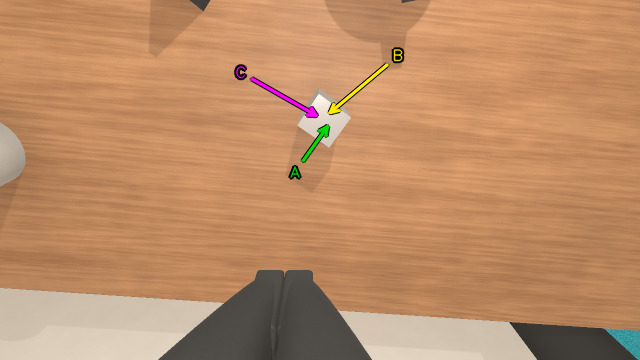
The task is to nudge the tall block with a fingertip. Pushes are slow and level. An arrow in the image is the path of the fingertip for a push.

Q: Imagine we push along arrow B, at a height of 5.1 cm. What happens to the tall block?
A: It starts to tip over.
